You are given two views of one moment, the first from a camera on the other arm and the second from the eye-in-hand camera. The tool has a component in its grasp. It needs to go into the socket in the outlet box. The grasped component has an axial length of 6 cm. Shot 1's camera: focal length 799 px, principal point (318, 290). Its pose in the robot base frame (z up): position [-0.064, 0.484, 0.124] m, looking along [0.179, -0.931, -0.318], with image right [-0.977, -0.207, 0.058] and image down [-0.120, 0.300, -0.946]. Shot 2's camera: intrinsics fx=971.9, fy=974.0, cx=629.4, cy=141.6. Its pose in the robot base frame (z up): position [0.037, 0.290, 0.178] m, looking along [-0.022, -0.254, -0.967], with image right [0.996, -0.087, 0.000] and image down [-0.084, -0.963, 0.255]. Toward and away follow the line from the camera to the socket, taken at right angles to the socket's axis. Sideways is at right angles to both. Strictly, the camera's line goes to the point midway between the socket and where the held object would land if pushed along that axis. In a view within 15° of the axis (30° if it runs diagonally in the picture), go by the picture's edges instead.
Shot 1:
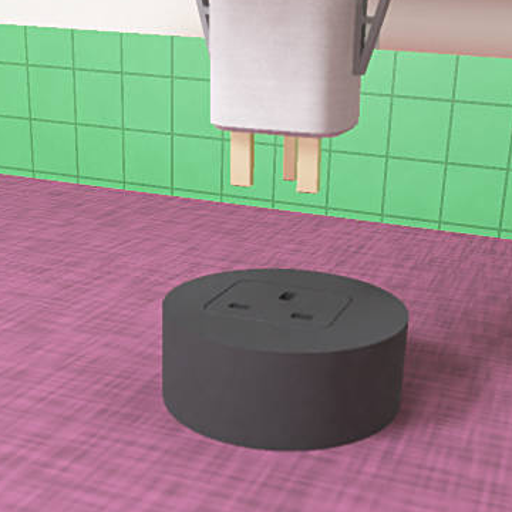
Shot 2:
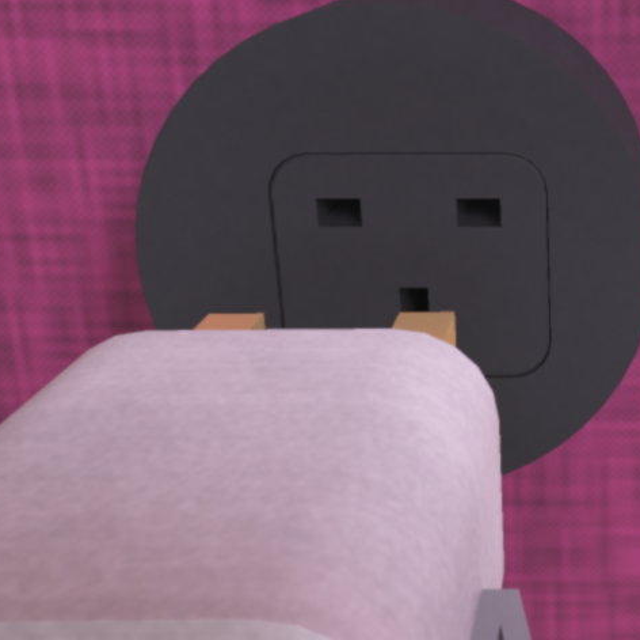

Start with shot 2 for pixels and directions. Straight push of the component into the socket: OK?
Yes. It's lined up and straight, so slide it straight in.
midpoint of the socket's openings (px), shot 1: (280, 302)
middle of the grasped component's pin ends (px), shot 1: (285, 183)
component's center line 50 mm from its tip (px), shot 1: (288, 20)
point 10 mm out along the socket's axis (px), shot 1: (281, 274)
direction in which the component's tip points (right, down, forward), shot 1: [-0.03, 0.94, 0.33]
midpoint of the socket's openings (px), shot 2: (412, 269)
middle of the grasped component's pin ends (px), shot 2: (340, 401)
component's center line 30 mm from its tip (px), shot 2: (248, 567)
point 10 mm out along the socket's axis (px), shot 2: (398, 294)
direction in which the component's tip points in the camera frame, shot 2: [-0.02, -0.23, 0.97]
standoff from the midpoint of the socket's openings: 41.1 mm
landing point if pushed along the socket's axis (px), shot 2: (414, 269)
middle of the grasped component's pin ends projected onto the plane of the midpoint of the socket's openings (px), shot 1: (279, 302)
